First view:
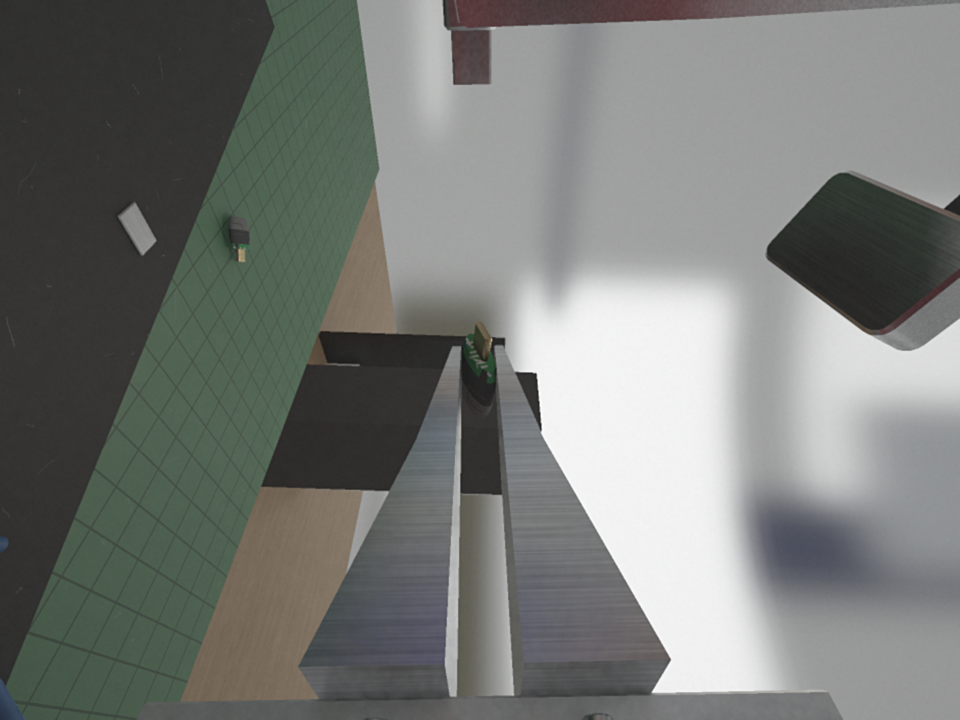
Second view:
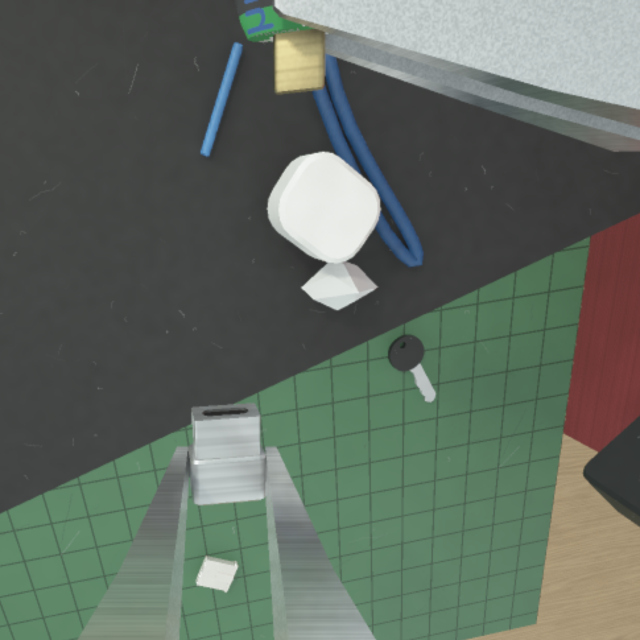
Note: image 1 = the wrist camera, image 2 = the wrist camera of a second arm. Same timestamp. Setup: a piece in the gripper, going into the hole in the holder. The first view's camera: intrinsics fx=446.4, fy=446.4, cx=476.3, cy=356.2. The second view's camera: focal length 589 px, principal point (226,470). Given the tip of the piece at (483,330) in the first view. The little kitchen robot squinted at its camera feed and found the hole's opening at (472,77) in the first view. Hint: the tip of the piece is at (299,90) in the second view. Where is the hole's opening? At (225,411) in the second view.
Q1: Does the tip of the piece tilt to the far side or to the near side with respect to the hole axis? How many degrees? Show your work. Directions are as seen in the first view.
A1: Tip at (483,330)
30 mm back along its center line: (474,392)
If it were straight, that would be at (484,393)
The difference has a component of 0.7 px to the far side
At about 1.95 px/mm, that's 0.7 / 1.95 = 0.4 mm
Its tail end leans asin(0.4 / 30) = 1° that way, so its tip points to the near side
=> Near side, 1°
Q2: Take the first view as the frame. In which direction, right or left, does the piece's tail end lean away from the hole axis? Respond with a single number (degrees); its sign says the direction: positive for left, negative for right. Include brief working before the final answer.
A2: Tip at (483,330)
30 mm back along its center line: (474,392)
If it were straight, that would be at (484,393)
The difference has a component of 9.9 px left
At about 2.68 px/mm, that's 9.9 / 2.68 = 3.7 mm
Its tail end leans asin(3.7 / 30) = 7° that way, so its tip points right
=> 7
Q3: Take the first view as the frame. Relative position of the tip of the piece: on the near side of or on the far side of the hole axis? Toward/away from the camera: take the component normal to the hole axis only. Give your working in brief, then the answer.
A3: The first view: tip at (483,330), hole at (472,77)
The second view: tip at (299,90), hole at (225,411)
Let g be the gap along the axis, d the offset away from the first view's camera, and s the offset to the right in the first view
s ≈ 2.2 mm
In the first view it looks 70.4 mm out along the axis: 0.98 g - 0.17 d = 70.4
In the second view it looks 16.3 mm across the axis (right is positive): -0.99 d + 0.13 s = 16.3
Solving: g = 69.0 mm, d = -16.2 mm
=> Near side
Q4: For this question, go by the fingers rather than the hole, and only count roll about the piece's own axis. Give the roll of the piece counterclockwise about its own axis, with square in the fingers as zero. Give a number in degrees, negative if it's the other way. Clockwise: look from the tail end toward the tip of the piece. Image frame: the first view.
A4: -21
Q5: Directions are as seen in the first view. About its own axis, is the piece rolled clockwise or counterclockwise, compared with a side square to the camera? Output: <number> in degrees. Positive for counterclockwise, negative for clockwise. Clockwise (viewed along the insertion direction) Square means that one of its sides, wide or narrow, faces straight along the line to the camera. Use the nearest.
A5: -27
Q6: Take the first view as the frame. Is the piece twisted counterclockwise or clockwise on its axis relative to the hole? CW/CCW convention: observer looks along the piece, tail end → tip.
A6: Clockwise
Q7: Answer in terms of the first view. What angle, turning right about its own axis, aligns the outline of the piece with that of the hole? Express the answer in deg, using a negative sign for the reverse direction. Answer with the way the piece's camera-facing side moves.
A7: -20
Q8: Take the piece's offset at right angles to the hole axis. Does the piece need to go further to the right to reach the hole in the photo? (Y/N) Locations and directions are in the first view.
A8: N
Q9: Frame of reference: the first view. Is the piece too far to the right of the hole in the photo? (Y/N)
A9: Y
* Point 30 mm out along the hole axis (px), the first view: (474,194)
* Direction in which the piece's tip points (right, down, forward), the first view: [0.11, -0.73, -0.67]
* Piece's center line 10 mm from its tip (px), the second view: (298,30)
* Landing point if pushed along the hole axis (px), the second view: (289,410)
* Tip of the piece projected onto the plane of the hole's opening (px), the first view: (481,92)
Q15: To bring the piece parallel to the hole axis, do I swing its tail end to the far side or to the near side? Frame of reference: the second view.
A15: Near side
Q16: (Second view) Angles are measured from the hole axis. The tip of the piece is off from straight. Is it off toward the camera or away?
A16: toward
